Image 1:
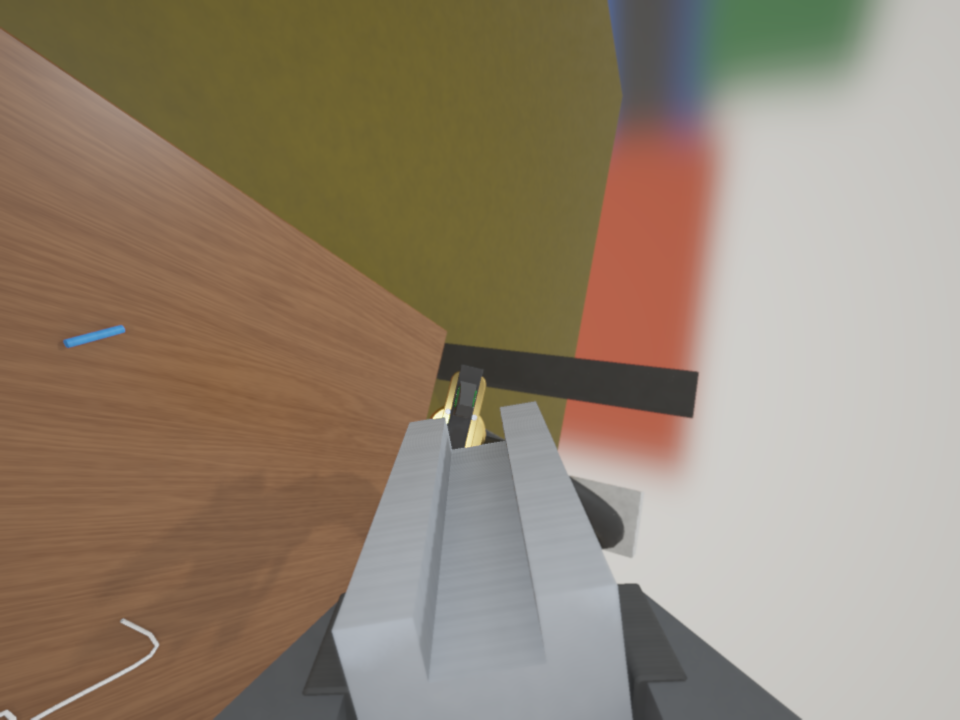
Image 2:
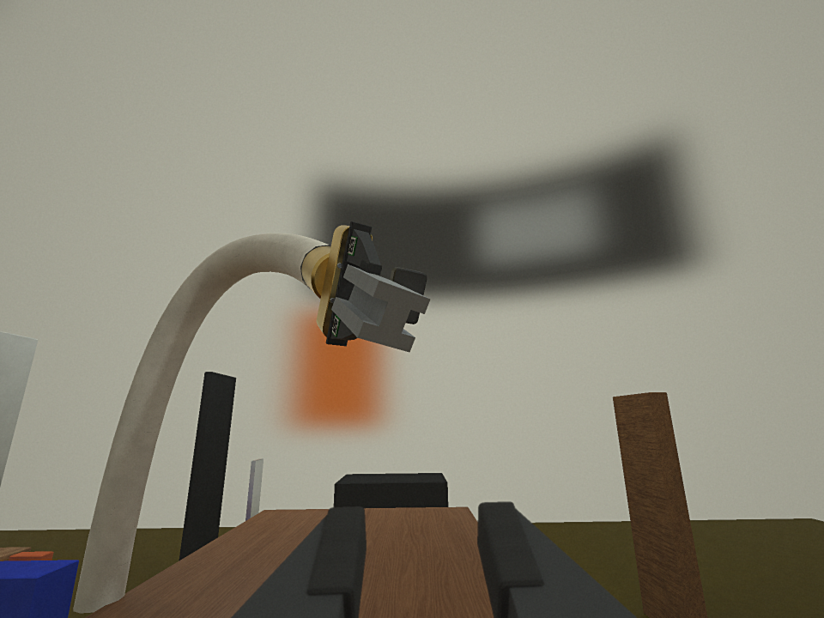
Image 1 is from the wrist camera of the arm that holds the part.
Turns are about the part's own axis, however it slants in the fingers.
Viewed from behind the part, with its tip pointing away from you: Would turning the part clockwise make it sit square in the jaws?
Yes
